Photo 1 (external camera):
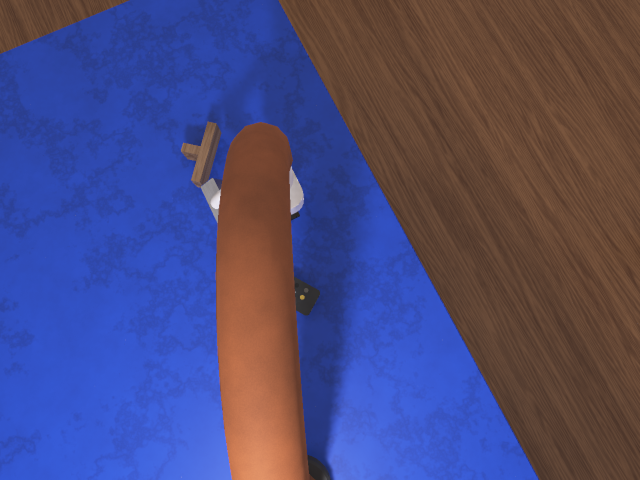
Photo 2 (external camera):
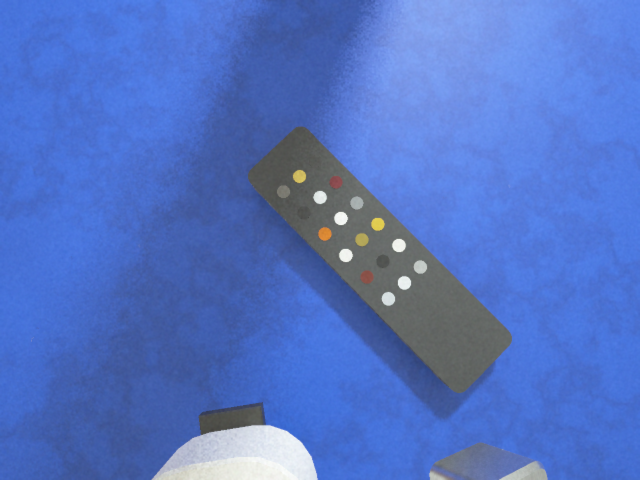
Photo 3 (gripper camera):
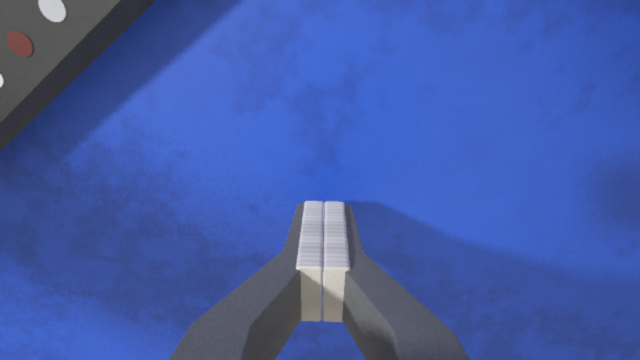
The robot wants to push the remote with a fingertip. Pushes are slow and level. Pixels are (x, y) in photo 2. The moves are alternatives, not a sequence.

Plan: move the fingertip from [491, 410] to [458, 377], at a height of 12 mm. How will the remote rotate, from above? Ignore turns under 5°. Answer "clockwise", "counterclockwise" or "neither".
neither

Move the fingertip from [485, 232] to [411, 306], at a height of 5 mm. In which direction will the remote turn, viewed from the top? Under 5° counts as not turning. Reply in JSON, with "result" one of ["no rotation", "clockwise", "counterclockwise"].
{"result": "clockwise"}

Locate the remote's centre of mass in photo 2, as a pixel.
[375, 256]

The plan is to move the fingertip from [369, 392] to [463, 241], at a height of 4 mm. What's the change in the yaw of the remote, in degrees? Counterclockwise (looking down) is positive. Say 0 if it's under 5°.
47

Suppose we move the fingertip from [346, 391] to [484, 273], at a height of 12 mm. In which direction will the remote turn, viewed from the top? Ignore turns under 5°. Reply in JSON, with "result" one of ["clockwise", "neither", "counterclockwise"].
{"result": "counterclockwise"}

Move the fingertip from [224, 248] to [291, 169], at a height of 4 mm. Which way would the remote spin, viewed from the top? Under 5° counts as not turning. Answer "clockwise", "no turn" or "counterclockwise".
clockwise
